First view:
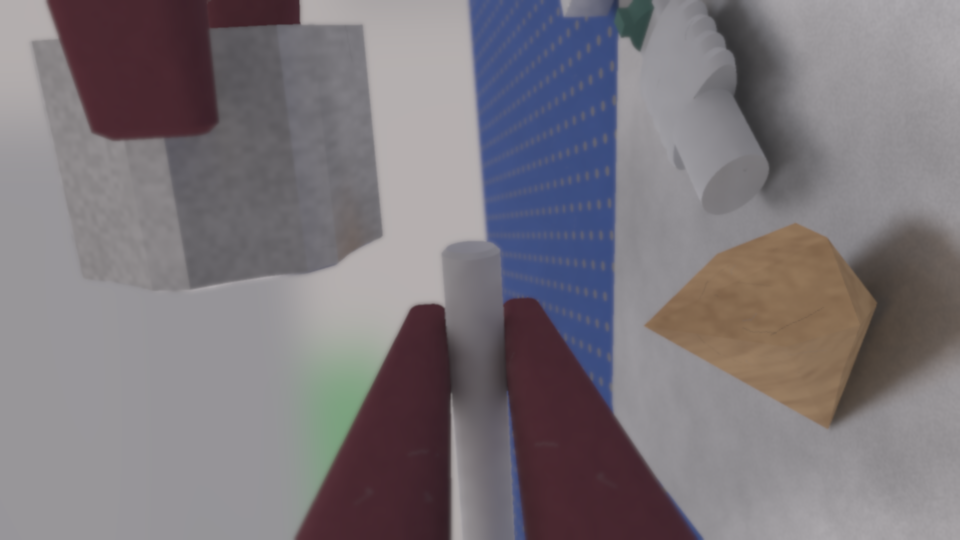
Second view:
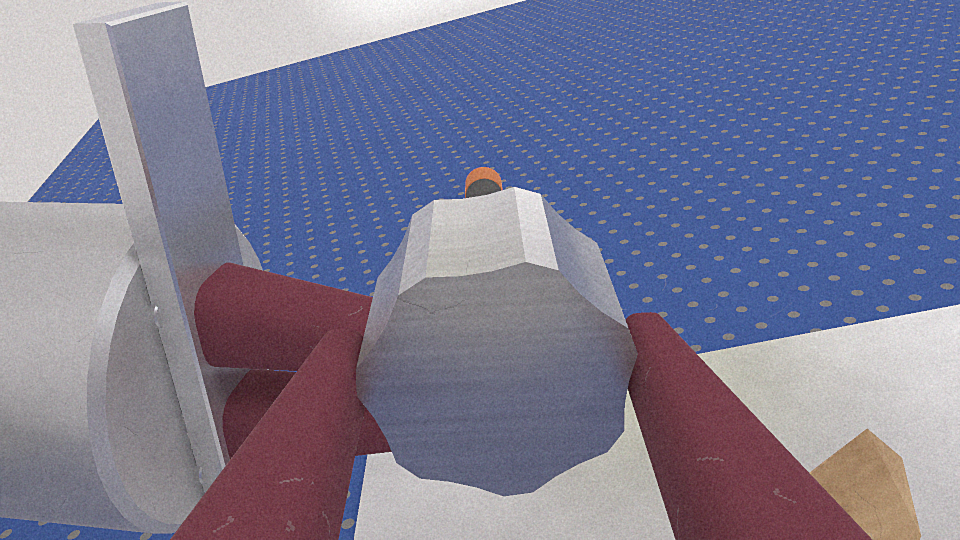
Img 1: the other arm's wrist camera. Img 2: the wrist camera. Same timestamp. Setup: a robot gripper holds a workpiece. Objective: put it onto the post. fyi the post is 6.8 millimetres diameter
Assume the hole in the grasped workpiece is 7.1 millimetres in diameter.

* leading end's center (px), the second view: (492, 293)
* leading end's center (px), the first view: (239, 247)
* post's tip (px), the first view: (470, 246)
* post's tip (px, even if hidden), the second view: (495, 433)
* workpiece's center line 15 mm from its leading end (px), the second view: (495, 349)
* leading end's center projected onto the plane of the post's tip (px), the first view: (241, 259)
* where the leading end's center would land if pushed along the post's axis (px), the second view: (492, 288)
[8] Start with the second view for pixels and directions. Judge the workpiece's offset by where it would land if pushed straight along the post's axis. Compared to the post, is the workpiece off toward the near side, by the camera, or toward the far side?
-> Toward the near side, 26.1 mm.
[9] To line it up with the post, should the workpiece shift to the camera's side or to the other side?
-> the other side
